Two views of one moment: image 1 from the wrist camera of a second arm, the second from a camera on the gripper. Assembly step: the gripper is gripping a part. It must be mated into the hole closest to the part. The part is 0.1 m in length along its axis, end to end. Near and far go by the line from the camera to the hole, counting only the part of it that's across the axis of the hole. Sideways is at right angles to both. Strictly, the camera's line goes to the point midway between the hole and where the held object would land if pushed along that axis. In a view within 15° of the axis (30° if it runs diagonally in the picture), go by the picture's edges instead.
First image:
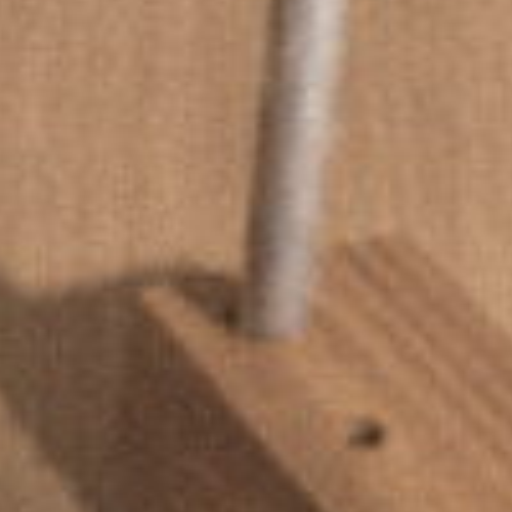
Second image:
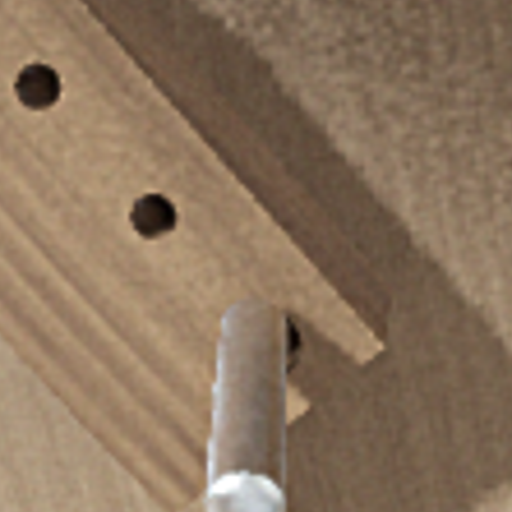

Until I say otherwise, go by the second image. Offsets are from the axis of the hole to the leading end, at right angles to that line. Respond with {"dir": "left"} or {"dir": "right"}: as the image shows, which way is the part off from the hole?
{"dir": "left"}

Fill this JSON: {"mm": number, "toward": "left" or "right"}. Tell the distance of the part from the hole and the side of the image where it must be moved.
{"mm": 2.6, "toward": "right"}

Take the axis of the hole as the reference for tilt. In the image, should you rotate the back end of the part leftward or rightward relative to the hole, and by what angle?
Leftward, 8°

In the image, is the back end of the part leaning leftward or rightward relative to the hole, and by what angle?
Rightward, 8°

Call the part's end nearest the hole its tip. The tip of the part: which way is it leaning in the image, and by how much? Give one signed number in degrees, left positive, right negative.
8°

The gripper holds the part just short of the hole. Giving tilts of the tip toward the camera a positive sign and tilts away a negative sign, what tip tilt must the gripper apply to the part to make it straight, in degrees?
-6°

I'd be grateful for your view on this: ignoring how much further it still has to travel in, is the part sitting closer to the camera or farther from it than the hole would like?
closer

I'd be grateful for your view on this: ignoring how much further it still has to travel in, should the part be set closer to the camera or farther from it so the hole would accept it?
farther

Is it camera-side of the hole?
Yes.
